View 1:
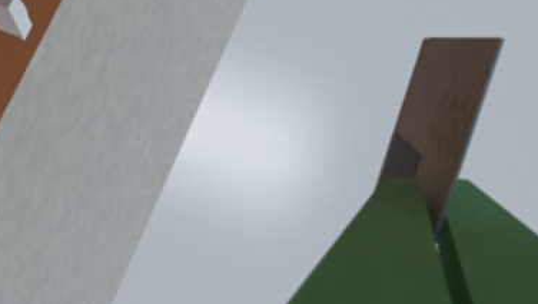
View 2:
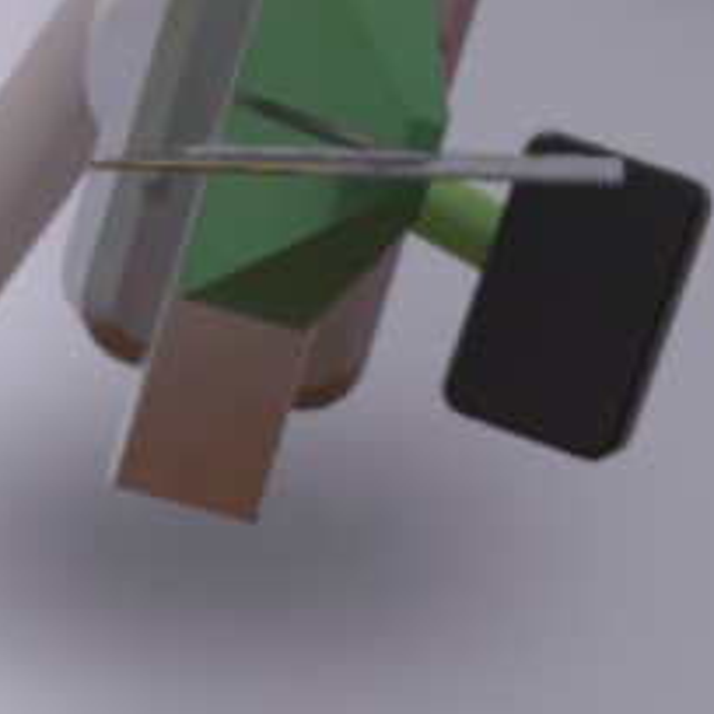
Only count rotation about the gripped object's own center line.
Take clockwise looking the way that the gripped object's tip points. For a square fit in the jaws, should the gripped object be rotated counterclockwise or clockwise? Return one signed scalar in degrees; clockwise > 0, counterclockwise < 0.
-15
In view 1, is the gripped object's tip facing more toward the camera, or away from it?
Away
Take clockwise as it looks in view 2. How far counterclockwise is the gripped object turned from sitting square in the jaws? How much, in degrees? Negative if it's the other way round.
15
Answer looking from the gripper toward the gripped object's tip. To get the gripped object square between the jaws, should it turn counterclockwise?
Yes
